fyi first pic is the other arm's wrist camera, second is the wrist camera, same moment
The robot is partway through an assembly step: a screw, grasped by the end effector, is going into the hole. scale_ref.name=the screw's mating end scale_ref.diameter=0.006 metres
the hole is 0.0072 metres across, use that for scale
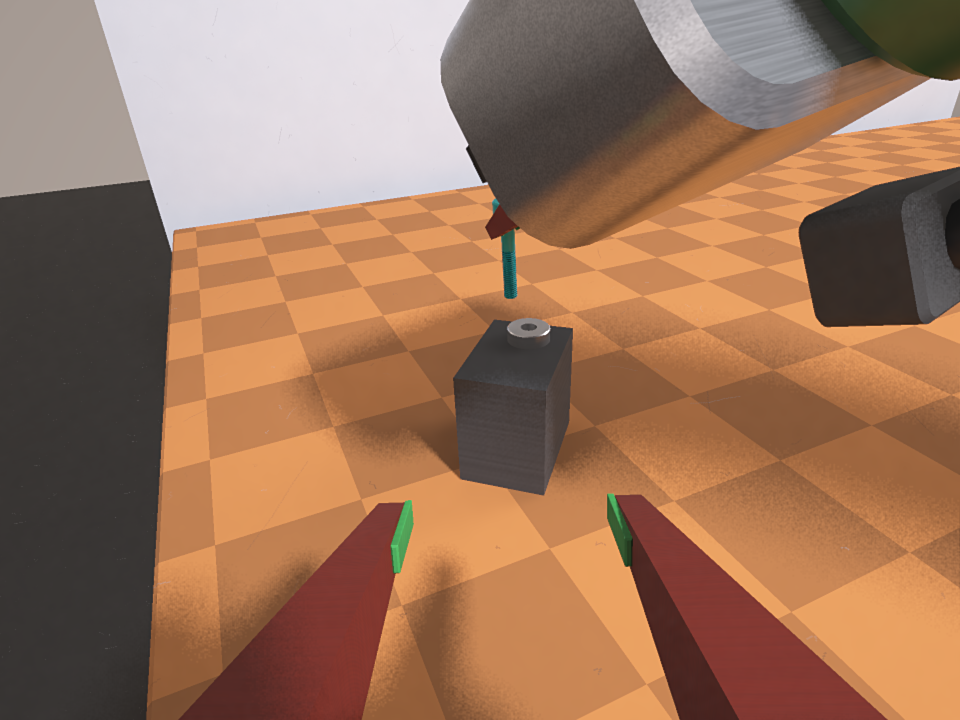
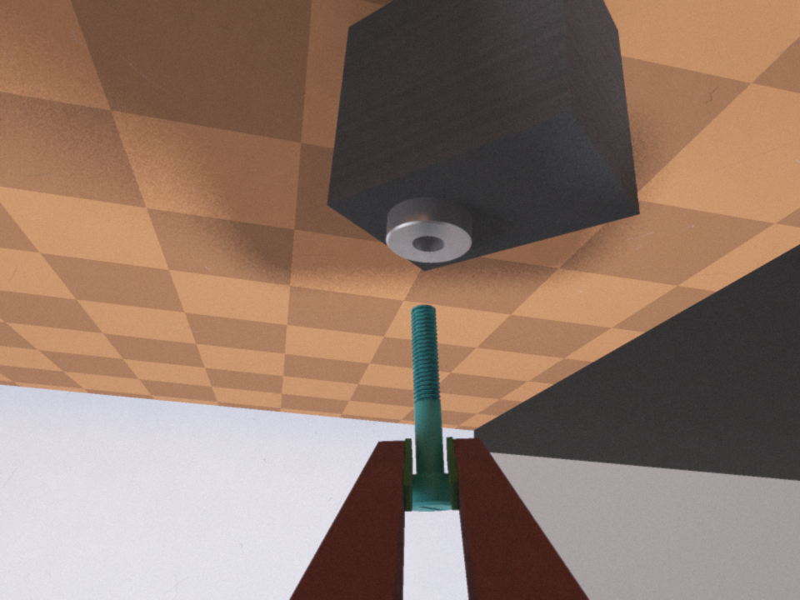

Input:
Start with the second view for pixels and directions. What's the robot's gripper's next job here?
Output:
Swing the screw's rear end 4° left and 3° away from the camera, pivoting on its leading end. Move the screw 1 mm right and 13 mm towards the camera. Then guide it straight in.
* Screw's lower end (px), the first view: (510, 296)
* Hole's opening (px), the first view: (528, 327)
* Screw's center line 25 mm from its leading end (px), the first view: (508, 243)
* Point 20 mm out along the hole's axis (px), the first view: (528, 284)
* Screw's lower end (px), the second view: (423, 309)
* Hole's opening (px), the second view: (428, 244)
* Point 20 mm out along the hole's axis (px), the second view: (424, 330)
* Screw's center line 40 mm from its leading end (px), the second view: (431, 489)
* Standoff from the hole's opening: 10 mm
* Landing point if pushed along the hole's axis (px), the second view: (425, 269)
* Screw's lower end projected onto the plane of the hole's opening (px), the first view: (511, 317)
